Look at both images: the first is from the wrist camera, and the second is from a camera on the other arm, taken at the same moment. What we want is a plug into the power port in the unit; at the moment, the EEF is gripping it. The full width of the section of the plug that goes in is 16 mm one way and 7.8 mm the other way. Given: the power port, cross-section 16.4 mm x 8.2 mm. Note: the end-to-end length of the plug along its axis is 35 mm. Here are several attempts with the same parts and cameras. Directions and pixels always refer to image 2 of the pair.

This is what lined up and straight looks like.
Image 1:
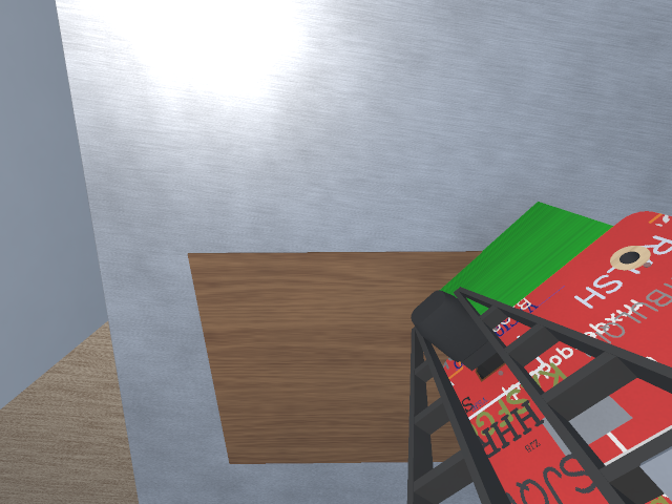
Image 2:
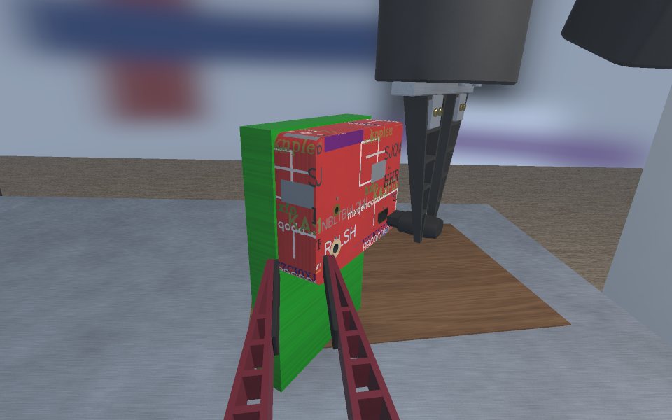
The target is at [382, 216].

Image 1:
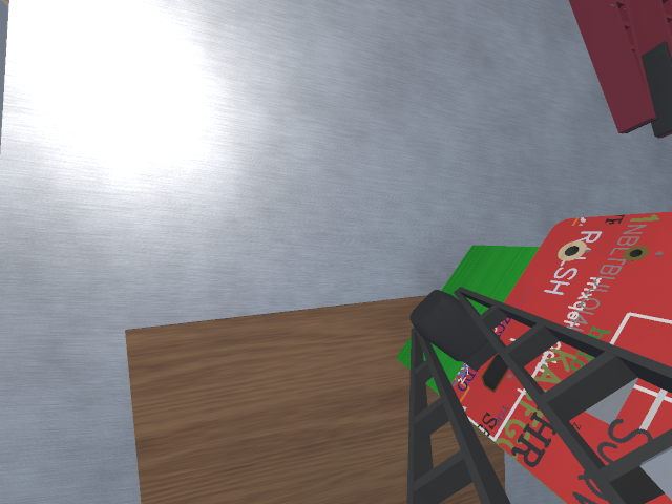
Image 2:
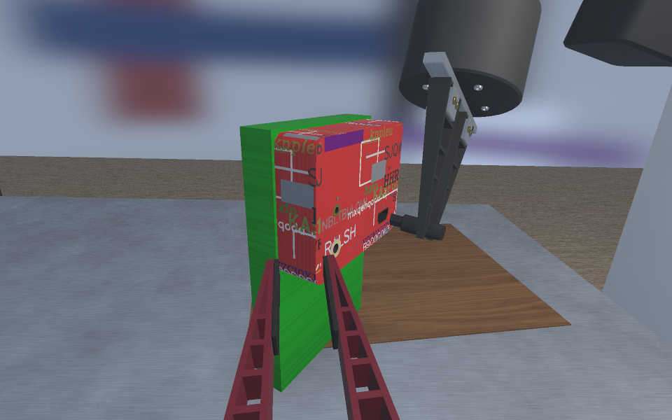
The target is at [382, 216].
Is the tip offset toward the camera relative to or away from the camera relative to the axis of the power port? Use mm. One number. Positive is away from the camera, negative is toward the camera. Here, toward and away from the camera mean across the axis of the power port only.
-2.5

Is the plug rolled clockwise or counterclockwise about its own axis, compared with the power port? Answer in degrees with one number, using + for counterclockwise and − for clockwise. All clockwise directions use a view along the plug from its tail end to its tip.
-24

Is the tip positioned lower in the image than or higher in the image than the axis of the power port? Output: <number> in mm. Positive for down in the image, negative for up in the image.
1.0
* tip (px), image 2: [393, 219]
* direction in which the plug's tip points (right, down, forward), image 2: [-0.86, -0.24, 0.45]

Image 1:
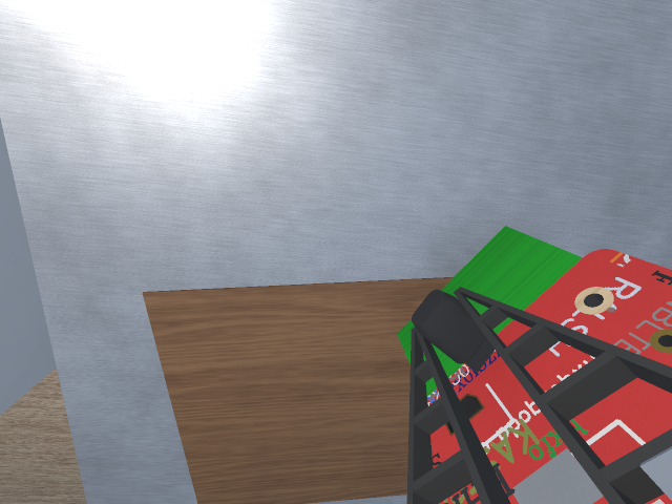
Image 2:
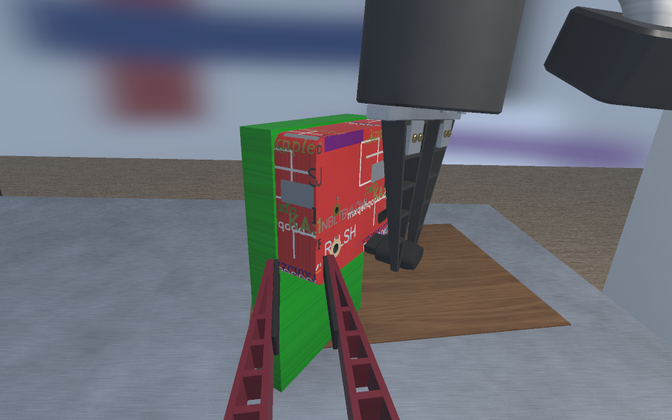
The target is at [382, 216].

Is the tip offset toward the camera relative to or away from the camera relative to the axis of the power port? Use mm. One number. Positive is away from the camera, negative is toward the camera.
-14.1

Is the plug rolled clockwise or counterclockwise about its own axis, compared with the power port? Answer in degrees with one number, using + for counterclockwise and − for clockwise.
14

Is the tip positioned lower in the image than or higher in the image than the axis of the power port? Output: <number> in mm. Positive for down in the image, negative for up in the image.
20.9
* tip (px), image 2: [369, 243]
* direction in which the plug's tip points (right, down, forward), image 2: [-0.84, -0.23, 0.50]

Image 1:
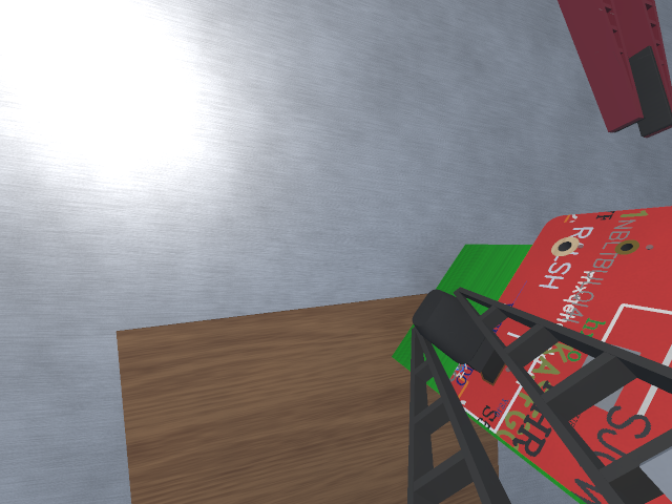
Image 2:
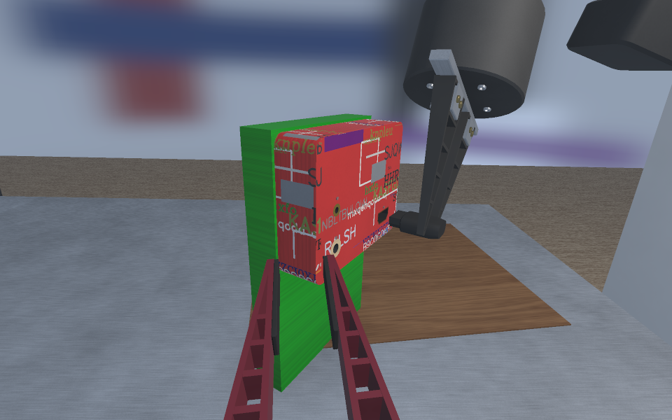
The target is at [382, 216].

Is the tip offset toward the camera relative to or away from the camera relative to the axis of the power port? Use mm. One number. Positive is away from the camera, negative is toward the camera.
-0.1

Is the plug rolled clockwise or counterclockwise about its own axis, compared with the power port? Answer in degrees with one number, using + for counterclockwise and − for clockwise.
0

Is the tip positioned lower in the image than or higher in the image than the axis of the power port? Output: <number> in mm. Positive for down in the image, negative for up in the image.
-0.1
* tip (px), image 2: [393, 218]
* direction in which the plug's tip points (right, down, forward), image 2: [-0.85, -0.21, 0.49]

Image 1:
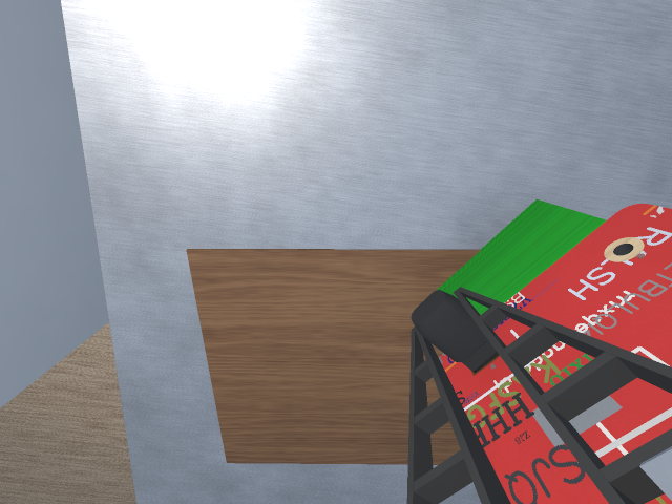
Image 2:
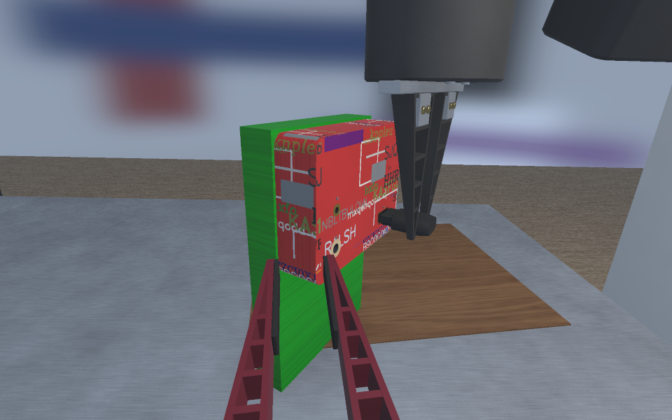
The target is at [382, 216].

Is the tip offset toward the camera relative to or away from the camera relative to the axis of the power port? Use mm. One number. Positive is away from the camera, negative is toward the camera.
0.1

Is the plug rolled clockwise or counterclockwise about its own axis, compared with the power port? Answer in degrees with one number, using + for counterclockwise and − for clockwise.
4

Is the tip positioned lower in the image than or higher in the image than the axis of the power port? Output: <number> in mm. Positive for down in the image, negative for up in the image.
0.0
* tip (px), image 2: [384, 216]
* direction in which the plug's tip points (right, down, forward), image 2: [-0.85, -0.18, 0.50]
